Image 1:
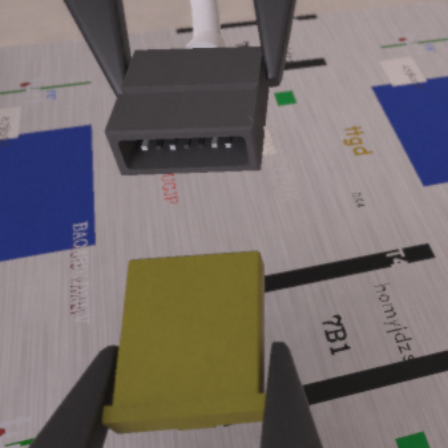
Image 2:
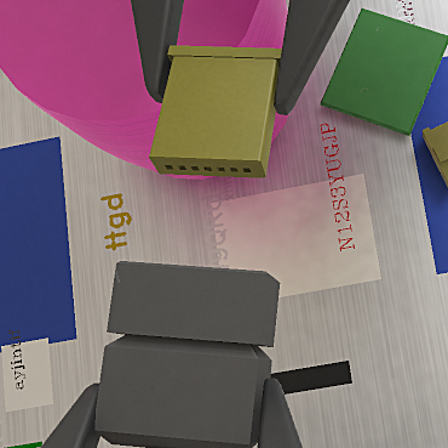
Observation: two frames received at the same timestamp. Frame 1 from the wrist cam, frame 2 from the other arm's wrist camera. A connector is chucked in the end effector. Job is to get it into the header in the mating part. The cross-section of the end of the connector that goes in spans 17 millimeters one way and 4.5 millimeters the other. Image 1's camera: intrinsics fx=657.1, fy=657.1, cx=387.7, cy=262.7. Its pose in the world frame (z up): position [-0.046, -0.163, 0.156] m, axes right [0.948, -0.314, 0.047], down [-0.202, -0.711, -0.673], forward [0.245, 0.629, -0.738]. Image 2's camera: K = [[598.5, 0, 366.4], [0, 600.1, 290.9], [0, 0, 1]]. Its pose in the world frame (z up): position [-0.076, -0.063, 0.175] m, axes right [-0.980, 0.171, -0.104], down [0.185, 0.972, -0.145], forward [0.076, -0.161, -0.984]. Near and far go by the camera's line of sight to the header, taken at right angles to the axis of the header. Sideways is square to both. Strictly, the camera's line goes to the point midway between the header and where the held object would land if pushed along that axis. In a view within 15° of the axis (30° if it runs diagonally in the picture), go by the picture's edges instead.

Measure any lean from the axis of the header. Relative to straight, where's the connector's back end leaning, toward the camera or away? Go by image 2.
It's leaning away from the camera.
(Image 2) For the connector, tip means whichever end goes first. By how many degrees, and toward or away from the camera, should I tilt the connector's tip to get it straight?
14 degrees, away from the camera.
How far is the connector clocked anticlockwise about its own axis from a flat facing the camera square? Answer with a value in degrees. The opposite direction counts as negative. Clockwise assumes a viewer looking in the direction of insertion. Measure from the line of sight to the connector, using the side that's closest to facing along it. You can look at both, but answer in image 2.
-21
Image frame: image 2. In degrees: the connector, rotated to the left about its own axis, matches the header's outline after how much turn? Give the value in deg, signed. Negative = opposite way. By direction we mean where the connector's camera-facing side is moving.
+1
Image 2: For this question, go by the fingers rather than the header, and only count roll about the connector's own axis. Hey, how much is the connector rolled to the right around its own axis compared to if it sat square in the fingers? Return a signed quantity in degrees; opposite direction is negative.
-1
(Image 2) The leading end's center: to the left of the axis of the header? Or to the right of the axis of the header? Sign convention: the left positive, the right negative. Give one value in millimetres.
+0.8
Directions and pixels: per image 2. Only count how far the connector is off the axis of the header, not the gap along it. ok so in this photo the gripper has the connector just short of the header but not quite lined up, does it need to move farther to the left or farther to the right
farther to the right
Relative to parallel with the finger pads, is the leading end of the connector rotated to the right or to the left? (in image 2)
Right
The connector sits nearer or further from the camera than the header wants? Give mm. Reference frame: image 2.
Further, 6.1 mm.
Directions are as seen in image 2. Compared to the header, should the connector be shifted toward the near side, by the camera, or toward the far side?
Toward the near side, 6.1 mm.
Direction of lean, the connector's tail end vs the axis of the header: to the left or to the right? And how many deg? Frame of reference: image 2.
Right, 3 degrees
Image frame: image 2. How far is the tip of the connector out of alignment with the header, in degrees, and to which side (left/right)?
3 degrees, left
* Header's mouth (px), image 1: (185, 153)
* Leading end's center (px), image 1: (198, 261)
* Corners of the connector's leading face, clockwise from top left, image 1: (127, 258), (259, 249), (265, 265), (138, 274)
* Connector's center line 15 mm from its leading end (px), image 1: (192, 369)
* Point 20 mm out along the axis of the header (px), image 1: (161, 254)
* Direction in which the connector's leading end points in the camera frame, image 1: [-0.09, -0.88, 0.47]
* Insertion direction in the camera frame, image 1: [-0.06, -0.74, 0.67]
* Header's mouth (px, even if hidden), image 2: (201, 270)
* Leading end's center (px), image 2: (207, 168)
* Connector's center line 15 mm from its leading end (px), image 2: (223, 89)
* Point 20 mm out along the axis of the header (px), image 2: (218, 132)
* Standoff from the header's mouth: 16.4 mm
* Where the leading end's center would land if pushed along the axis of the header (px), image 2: (194, 275)
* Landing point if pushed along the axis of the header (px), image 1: (212, 181)
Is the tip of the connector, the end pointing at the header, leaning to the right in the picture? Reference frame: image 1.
No
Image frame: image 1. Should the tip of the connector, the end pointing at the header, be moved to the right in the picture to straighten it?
Yes
